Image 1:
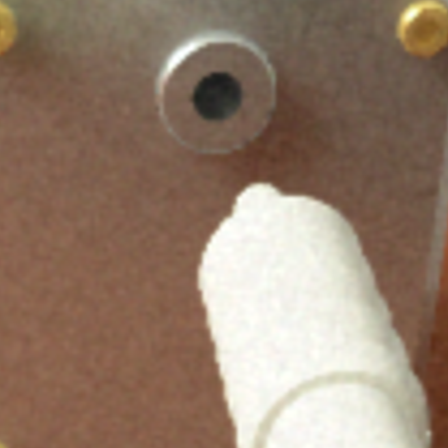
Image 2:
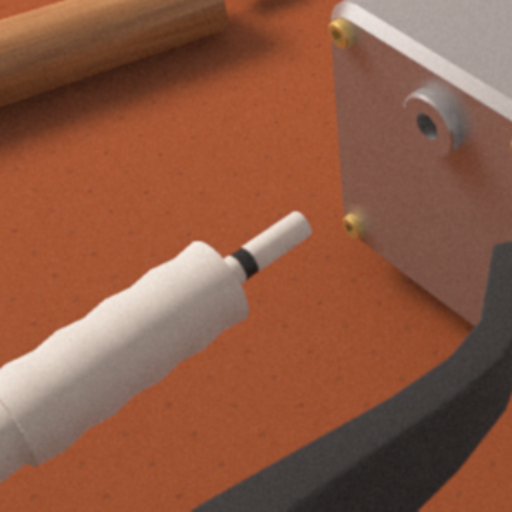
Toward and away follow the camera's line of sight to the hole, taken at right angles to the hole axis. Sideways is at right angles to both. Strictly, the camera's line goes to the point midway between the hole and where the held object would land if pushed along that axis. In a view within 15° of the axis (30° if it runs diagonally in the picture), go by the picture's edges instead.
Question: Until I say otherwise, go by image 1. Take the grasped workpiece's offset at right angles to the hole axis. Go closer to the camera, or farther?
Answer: Closer.

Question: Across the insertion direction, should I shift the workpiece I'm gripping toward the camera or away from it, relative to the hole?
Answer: I should shift it toward the camera.
